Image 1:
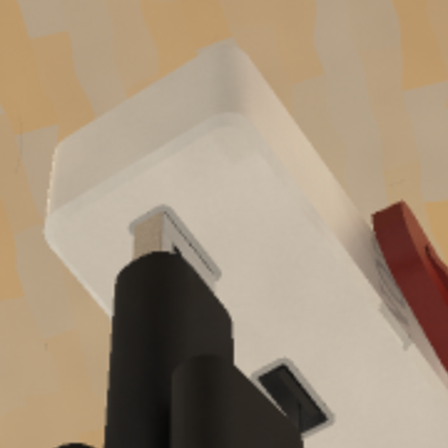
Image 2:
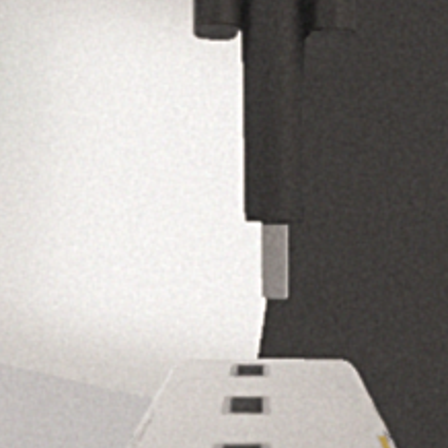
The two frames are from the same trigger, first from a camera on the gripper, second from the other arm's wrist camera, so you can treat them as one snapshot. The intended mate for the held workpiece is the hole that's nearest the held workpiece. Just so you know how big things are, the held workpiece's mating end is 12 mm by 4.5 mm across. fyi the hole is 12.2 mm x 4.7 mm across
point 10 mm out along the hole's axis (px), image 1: (175, 291)
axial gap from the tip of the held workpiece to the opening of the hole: 12.0 mm
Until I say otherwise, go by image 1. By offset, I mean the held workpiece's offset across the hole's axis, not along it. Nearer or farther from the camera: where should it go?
farther
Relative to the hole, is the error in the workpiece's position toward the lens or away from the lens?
Toward the lens
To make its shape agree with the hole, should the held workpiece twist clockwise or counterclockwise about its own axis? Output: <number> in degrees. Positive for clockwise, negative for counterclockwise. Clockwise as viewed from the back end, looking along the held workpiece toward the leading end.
0
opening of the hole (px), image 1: (175, 251)
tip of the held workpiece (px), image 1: (174, 251)
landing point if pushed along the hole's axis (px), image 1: (174, 204)
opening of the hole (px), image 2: (250, 370)
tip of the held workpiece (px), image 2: (273, 295)
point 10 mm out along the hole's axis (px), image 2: (249, 310)
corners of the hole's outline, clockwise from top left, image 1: (134, 227), (164, 210), (214, 274), (185, 290)
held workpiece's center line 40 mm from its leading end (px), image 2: (272, 41)
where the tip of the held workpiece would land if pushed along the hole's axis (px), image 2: (274, 364)
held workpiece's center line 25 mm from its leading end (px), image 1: (173, 367)
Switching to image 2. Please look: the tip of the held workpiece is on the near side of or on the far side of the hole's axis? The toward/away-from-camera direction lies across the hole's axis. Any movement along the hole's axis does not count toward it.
far side
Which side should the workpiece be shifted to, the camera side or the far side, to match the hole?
The camera side, 6.1 mm.
